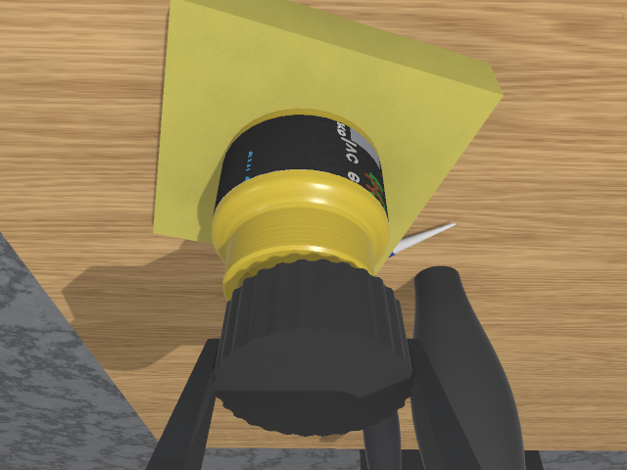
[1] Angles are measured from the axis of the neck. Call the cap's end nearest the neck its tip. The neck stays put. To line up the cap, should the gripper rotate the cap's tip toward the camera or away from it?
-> Rotate the tip 9° toward the camera.
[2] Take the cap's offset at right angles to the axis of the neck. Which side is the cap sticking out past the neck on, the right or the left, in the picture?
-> right
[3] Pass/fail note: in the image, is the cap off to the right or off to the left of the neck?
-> Off to the right
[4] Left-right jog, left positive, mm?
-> 5.0 mm
